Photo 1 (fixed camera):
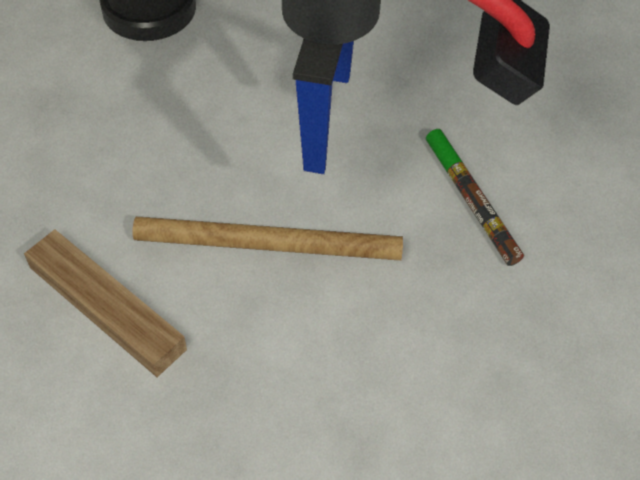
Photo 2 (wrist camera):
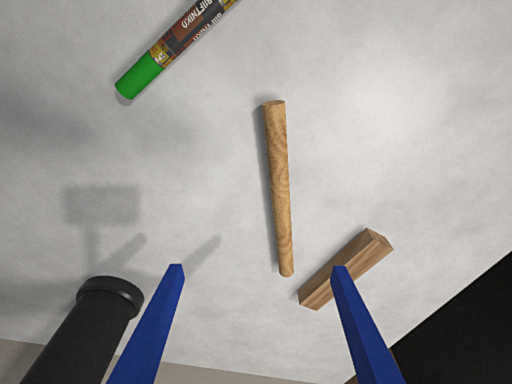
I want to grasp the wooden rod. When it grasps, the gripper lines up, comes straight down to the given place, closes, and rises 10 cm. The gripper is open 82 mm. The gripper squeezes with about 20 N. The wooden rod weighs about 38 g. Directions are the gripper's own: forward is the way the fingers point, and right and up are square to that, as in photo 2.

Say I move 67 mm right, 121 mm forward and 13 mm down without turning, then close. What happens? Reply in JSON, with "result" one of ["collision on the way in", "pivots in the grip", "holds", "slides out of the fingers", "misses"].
{"result": "collision on the way in"}

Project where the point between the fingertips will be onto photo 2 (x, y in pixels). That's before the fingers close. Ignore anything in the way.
[323, 182]

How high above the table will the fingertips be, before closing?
8 mm

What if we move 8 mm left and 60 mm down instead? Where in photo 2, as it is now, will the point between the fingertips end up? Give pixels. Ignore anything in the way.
[244, 328]

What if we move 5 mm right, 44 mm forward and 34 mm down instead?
[263, 254]

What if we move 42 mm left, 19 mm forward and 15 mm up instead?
[186, 227]

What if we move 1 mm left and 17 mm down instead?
[255, 290]

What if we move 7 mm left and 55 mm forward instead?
[249, 211]

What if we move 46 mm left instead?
[173, 270]

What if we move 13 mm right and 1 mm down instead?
[281, 273]

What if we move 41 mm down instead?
[256, 313]
